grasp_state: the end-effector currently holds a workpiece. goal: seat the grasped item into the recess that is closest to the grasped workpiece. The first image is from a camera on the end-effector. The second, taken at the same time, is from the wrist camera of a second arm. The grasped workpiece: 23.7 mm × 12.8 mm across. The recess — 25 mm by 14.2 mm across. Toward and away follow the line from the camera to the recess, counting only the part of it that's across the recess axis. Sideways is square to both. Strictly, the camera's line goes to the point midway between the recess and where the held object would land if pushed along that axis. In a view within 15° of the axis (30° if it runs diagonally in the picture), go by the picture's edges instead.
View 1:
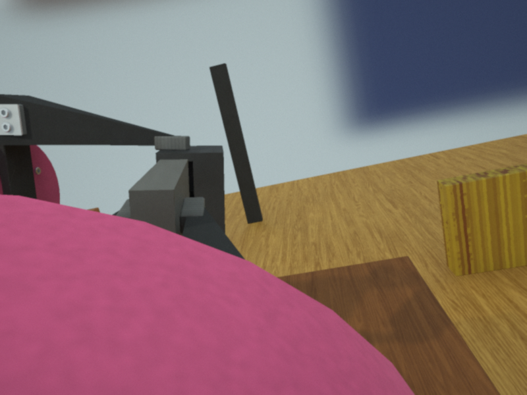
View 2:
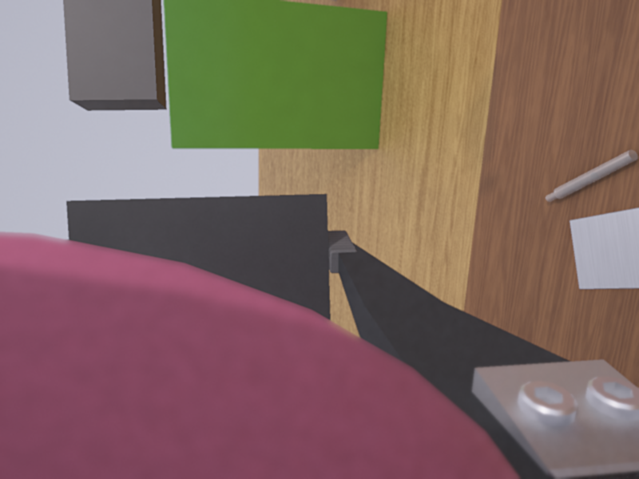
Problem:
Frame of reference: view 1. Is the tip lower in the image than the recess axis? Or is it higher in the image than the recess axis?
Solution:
higher

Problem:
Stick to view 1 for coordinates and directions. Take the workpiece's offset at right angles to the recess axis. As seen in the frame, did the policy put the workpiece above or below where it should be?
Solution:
Above

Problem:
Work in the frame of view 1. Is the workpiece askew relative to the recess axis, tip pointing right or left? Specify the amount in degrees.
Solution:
1° left
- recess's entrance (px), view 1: (180, 184)
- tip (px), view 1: (175, 184)
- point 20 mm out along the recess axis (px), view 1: (177, 191)
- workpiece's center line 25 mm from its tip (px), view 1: (169, 195)
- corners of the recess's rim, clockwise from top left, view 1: (166, 161), (192, 161), (194, 205), (168, 206)
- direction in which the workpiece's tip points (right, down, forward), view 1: [-0.13, -0.22, 0.97]
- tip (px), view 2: (120, 105)
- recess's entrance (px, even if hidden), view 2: (143, 200)
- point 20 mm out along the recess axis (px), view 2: (140, 132)
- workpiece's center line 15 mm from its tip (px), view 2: (117, 53)
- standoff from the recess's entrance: 27.9 mm
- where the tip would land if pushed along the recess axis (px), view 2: (126, 200)
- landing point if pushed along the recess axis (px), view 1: (180, 174)
